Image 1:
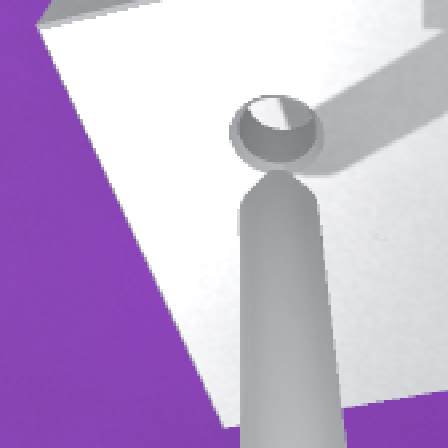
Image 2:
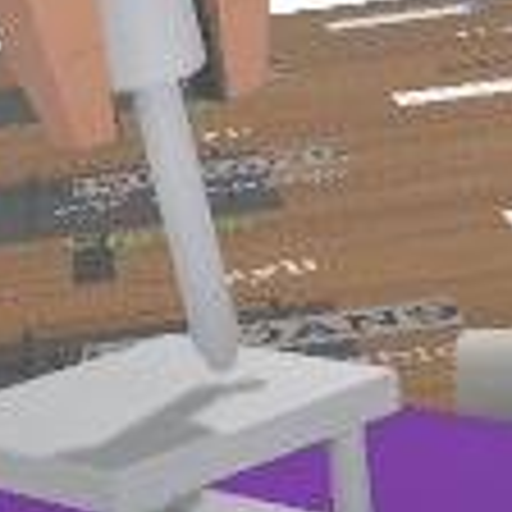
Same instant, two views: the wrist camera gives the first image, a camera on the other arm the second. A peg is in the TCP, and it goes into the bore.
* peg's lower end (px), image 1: [277, 182]
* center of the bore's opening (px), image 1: [276, 135]
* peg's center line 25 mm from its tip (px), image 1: [292, 429]
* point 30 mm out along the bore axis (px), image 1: [225, 437]
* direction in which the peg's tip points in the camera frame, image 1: [-0.09, -0.43, 0.90]
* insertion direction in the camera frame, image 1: [0.04, -0.44, 0.90]
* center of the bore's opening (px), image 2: [238, 386]
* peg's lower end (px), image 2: [224, 368]
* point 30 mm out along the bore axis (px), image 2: [210, 162]
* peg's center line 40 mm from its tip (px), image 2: [152, 78]
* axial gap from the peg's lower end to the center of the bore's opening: 1.8 mm
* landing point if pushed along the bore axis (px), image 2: [226, 381]
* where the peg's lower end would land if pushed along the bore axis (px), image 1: [279, 169]
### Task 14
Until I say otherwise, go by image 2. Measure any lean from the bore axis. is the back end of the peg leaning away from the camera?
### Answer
no
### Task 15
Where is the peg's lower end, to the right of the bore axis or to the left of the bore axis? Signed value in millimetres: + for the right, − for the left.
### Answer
-1.5
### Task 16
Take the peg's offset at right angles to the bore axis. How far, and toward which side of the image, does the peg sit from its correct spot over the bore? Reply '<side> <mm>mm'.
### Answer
left 1.5mm
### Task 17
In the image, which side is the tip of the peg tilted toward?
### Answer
Right
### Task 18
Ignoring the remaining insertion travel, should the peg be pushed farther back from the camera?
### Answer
No.
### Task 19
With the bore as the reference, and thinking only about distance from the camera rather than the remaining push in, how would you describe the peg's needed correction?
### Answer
Closer to the camera
